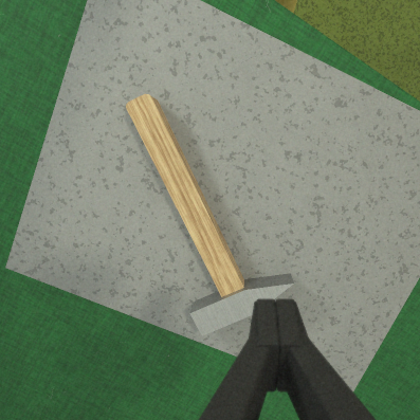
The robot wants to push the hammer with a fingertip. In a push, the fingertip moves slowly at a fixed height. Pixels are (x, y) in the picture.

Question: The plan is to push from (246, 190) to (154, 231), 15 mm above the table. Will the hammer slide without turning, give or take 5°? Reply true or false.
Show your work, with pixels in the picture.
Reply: In the picture, it goes mostly left.
The center of mass is at (230, 291).
The push's line passes above the center of mass.
Pushing left, above the center of mass, turns it counterclockwise.
Answer: false
